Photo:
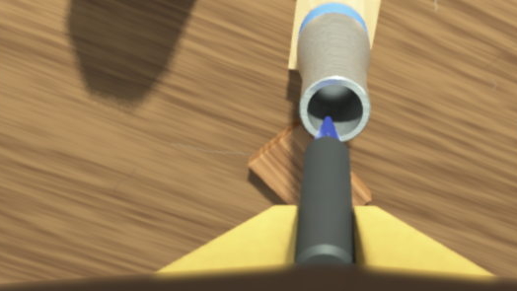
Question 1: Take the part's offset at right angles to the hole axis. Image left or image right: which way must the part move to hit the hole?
Image right
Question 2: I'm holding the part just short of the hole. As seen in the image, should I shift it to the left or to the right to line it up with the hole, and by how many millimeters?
To the right, 1.9 mm
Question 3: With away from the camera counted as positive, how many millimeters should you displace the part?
-0.8 mm
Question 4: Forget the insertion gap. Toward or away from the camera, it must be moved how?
Toward the camera
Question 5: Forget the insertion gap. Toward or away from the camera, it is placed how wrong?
Too far away from the camera
